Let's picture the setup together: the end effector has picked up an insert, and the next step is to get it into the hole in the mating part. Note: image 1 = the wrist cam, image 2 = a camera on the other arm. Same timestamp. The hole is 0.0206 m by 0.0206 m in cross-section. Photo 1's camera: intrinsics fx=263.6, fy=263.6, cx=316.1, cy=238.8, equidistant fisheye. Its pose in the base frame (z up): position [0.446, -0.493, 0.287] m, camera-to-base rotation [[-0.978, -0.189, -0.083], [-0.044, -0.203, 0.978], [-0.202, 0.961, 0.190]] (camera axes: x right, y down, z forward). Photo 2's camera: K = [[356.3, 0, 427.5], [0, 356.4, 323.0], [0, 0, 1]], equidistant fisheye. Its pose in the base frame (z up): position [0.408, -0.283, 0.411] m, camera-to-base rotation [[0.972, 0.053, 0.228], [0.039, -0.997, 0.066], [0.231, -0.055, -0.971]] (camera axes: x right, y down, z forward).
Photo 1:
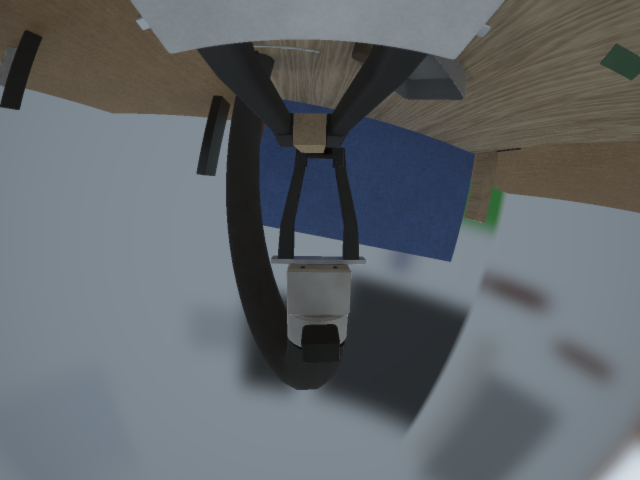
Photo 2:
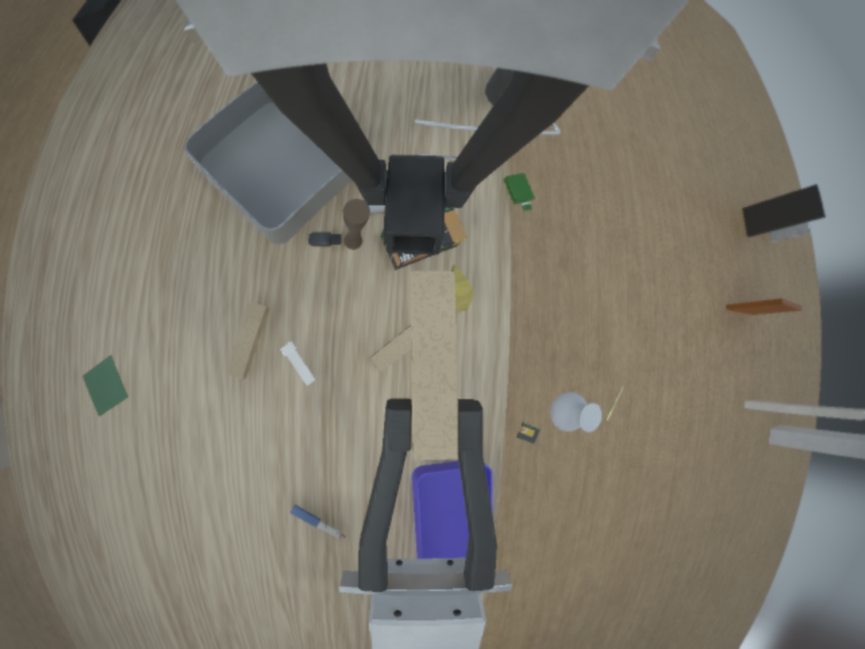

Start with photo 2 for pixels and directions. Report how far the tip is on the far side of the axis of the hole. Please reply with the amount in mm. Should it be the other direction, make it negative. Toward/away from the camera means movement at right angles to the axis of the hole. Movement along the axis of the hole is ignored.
0.4
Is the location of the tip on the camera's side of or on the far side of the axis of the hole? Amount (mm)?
0.4 mm to the far side
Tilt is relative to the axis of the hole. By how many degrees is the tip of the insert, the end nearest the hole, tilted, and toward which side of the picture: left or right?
1.8° to the left
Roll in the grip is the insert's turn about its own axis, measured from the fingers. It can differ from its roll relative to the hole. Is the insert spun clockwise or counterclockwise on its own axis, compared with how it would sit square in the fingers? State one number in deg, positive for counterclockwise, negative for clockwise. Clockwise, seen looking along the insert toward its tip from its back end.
0.0
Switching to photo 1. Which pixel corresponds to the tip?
(312, 142)
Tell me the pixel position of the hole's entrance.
(321, 143)
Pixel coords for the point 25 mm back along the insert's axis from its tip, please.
(311, 139)
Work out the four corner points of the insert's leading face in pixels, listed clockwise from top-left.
(302, 131), (323, 132), (323, 153), (301, 152)
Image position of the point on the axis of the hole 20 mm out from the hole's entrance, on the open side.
(322, 142)
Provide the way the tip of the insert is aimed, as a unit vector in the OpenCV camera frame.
[0.01, -0.27, 0.96]
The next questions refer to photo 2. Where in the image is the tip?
(431, 276)
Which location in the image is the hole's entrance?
(413, 244)
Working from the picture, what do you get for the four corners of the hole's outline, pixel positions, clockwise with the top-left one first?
(391, 236), (435, 237), (432, 252), (393, 251)
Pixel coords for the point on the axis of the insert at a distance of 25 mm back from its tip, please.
(432, 328)
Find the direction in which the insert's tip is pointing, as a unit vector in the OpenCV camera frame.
[-0.01, -0.99, 0.13]
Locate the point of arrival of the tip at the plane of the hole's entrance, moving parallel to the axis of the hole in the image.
(431, 245)
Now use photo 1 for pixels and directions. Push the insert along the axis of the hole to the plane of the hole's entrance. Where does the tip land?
(312, 143)
